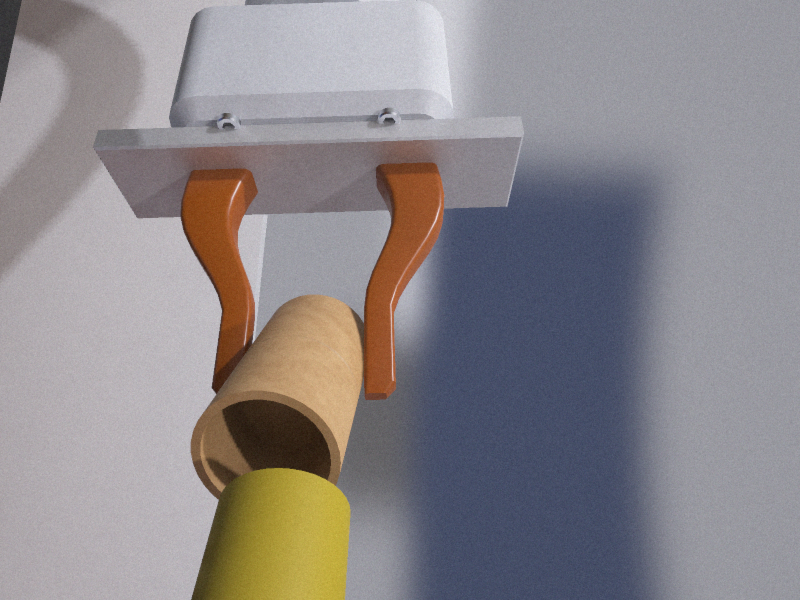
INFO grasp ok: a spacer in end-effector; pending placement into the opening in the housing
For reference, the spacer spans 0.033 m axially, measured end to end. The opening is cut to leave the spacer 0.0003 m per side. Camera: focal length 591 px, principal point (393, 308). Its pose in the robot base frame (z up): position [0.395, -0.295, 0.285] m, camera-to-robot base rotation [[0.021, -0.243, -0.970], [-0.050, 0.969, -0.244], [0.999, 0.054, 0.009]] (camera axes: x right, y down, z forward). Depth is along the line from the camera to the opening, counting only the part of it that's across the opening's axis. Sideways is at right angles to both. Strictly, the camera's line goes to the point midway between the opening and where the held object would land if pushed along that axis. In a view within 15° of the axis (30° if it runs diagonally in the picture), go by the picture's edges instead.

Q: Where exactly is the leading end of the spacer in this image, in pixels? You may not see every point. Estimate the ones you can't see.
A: (285, 510)
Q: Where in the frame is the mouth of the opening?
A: (265, 457)
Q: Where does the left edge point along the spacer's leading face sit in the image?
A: (219, 496)
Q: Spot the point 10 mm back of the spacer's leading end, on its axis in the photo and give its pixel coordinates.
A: (273, 579)
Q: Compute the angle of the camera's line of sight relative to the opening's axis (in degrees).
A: 37.9
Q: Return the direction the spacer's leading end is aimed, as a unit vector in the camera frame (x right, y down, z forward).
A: [0.00, -0.59, 0.81]
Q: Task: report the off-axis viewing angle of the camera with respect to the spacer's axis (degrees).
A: 55.4
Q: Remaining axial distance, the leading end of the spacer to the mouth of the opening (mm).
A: 4.0 mm
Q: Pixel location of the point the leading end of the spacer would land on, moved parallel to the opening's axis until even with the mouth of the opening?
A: (291, 492)
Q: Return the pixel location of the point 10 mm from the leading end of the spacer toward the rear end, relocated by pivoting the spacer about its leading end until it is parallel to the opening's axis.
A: (265, 565)
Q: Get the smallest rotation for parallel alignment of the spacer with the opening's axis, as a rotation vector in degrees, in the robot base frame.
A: [-3, 3, -15]
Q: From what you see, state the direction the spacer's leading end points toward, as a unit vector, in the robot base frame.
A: [-0.64, -0.77, -0.03]
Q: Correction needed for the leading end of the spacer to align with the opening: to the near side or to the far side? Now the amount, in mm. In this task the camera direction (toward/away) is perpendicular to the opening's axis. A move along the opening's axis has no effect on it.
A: 4.0 mm to the near side
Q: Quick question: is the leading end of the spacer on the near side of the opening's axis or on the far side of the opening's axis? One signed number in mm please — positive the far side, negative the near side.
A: 4.0
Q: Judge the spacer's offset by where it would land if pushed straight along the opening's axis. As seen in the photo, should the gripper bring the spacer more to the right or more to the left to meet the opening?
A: It should bring it more to the left.
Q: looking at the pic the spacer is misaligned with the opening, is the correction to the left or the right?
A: to the left
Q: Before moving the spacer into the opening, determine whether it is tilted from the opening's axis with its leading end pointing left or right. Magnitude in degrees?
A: 9.3° left
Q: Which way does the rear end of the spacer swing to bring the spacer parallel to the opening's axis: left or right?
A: Left
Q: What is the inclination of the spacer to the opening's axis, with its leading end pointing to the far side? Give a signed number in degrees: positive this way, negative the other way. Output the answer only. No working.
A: -12.9
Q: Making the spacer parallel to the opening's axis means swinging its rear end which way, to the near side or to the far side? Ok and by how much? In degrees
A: 12.9° to the near side
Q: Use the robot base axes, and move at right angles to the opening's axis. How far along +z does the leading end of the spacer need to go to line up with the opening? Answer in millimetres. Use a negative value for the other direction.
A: -3.7
